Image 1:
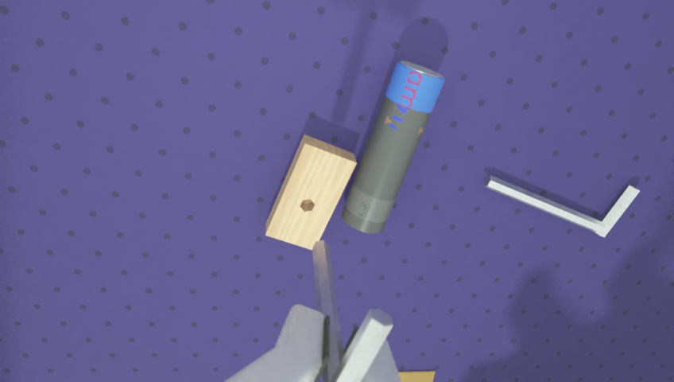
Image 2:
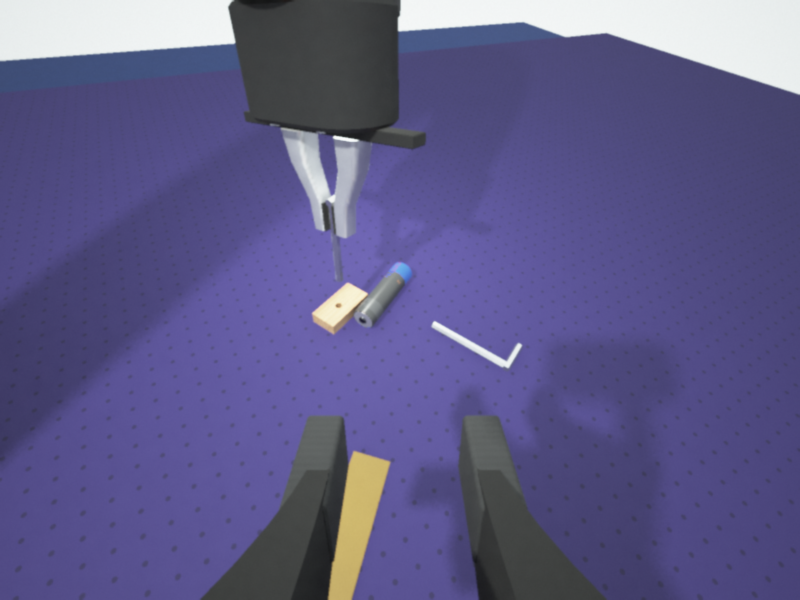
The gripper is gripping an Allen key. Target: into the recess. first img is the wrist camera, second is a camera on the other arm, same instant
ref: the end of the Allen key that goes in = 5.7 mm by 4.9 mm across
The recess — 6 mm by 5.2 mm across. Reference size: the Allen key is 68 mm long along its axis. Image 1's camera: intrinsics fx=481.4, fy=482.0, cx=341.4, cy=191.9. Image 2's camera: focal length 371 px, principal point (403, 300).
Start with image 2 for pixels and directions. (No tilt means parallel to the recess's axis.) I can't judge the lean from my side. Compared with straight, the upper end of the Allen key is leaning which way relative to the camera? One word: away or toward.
away
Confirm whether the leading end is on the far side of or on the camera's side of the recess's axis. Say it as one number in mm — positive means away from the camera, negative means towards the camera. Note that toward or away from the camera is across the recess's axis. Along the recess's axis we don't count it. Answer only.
-2
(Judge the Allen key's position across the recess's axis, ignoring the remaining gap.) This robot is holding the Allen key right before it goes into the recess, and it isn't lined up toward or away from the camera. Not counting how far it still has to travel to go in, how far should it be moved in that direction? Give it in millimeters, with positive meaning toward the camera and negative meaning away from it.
-2 mm
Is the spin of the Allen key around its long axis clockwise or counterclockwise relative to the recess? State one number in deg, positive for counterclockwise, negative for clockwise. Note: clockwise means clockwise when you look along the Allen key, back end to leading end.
0
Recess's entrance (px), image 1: (307, 205)
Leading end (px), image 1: (320, 246)
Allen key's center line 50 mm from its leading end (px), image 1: (331, 348)
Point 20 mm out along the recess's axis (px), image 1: (309, 231)
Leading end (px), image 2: (339, 280)
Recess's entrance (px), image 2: (338, 305)
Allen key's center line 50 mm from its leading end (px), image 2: (333, 222)
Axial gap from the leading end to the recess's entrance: 29 mm
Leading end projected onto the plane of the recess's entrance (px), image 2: (342, 306)
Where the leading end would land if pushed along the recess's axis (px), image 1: (315, 206)
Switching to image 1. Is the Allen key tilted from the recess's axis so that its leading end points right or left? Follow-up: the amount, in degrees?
0°
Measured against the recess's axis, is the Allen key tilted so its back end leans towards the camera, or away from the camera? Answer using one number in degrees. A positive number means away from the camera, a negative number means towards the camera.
-2
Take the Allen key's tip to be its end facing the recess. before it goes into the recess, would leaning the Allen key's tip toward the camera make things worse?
no
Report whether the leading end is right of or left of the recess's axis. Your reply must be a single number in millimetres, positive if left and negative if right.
-3
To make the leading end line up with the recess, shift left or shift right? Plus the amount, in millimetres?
Left, 3 mm
